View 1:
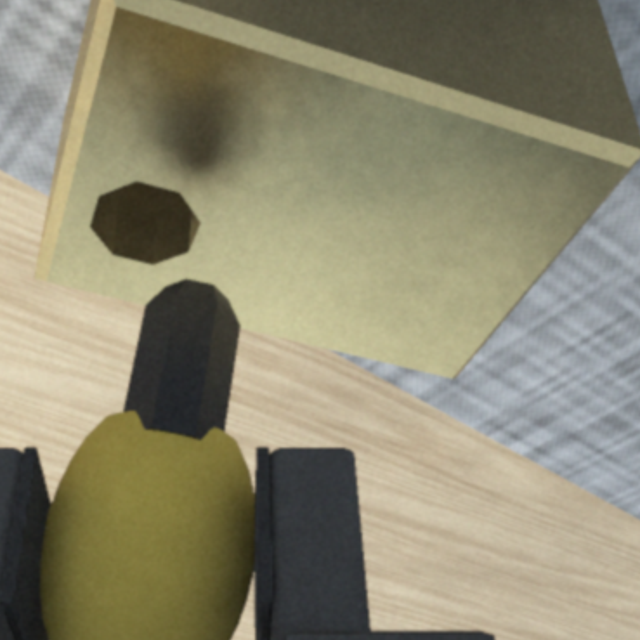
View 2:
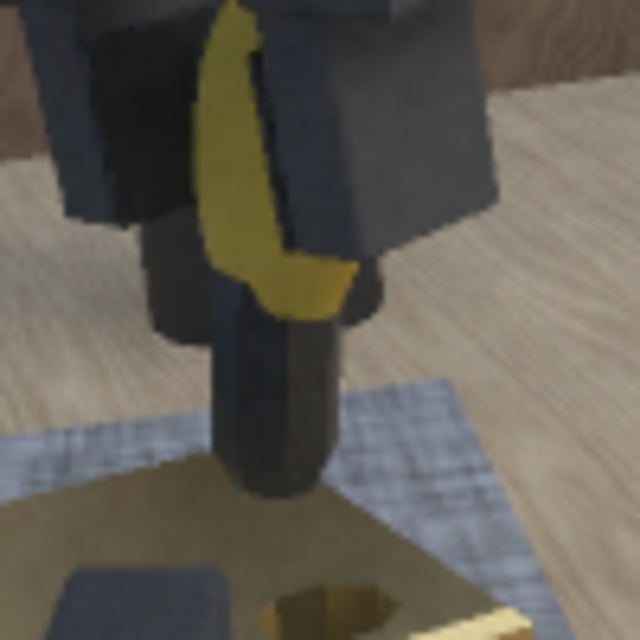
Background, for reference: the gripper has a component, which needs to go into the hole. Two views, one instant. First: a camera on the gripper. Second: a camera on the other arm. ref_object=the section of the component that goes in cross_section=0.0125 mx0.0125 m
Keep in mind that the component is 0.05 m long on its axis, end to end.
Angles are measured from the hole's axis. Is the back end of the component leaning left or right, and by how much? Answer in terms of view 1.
Left, 5°
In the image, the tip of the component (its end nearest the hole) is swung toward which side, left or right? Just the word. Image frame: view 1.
right
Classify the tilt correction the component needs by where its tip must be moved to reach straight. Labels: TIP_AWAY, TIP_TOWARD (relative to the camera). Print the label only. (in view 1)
TIP_AWAY
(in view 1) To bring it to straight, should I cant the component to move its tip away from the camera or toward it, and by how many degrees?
Tip away from the camera, 6°
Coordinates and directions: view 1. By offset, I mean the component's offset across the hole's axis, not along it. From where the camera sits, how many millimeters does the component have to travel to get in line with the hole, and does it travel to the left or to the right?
7.6 mm, to the left
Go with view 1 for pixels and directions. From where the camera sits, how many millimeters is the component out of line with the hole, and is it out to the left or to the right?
7.6 mm, to the right
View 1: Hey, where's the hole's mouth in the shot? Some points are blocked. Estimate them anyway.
[145, 224]
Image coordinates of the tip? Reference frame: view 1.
[195, 300]
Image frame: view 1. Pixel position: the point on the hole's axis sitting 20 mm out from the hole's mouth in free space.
[133, 334]
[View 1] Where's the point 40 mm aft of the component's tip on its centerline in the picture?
[144, 581]
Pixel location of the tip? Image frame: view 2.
[274, 483]
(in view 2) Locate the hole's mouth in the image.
[327, 613]
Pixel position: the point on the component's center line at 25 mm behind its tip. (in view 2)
[279, 256]
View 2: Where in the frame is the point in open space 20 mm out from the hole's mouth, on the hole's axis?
[306, 436]
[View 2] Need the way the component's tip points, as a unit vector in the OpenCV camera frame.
[-0.06, 0.93, 0.35]
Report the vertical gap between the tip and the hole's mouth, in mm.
12.9 mm
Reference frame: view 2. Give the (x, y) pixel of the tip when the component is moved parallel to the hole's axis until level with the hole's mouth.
[288, 593]
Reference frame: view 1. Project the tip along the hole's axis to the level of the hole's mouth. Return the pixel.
[199, 232]
